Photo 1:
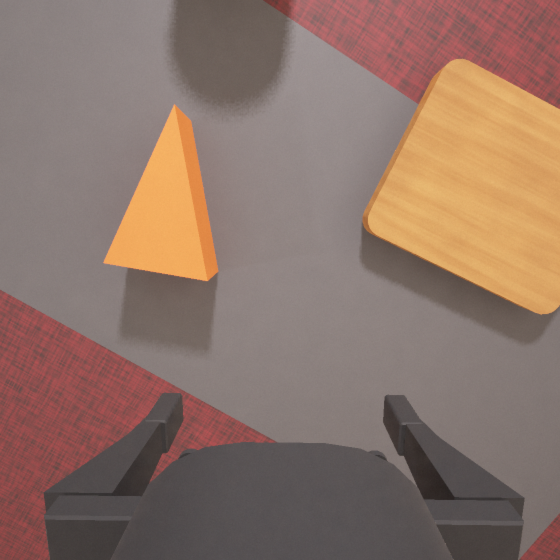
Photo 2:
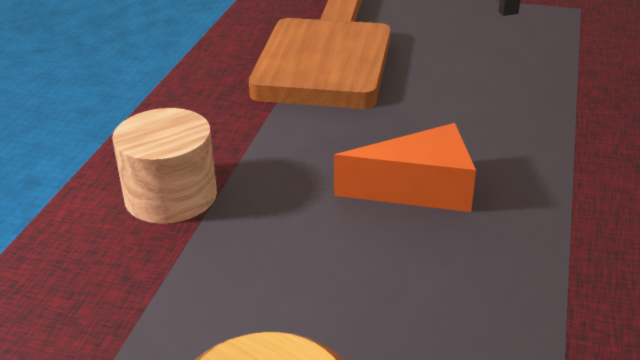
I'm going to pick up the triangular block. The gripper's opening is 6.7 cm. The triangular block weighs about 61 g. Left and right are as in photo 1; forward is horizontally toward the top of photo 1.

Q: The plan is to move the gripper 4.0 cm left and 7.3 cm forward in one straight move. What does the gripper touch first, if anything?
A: Nothing
